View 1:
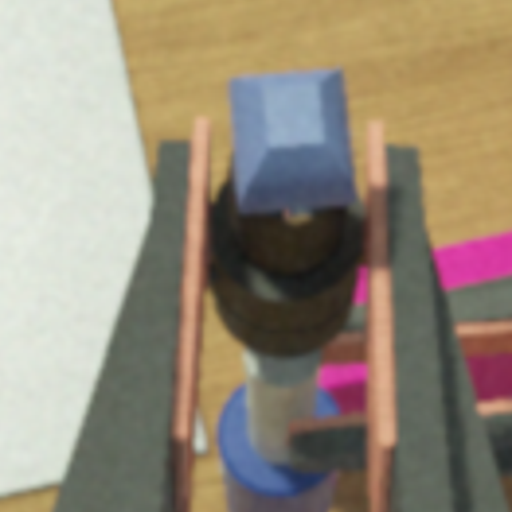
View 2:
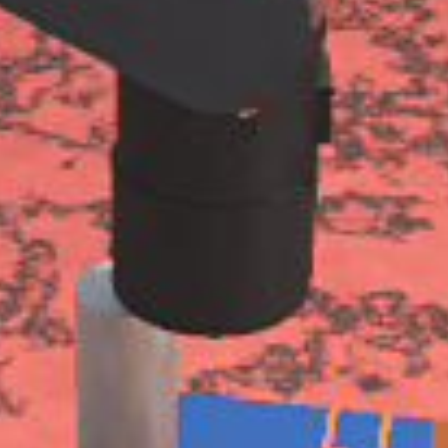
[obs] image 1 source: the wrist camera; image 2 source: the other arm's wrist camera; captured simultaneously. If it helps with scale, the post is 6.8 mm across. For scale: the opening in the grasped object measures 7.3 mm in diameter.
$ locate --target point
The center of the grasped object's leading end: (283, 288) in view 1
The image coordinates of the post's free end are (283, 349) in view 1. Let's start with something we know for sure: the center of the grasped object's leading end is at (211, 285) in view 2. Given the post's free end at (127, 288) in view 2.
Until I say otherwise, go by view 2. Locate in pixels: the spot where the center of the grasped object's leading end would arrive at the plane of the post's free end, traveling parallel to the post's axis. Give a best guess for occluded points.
(210, 293)

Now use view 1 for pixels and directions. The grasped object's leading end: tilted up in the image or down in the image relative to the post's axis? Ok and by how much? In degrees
Up, 0.5 degrees

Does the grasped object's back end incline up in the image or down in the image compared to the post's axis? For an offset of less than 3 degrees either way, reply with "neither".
neither

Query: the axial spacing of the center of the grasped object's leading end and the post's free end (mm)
0.6 mm

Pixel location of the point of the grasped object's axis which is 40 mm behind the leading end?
(292, 133)

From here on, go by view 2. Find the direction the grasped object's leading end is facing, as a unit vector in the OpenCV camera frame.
[-0.01, 0.77, 0.64]

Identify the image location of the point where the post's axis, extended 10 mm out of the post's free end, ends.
(129, 146)

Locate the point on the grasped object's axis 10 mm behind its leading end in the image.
(216, 143)

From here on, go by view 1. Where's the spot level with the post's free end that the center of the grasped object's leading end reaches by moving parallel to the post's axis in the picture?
(283, 290)

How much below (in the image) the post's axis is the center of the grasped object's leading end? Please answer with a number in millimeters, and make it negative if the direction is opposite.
-5.3

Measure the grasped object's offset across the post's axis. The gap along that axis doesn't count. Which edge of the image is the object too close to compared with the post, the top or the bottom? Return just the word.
top

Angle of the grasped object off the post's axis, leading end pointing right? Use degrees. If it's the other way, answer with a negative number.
-0.4
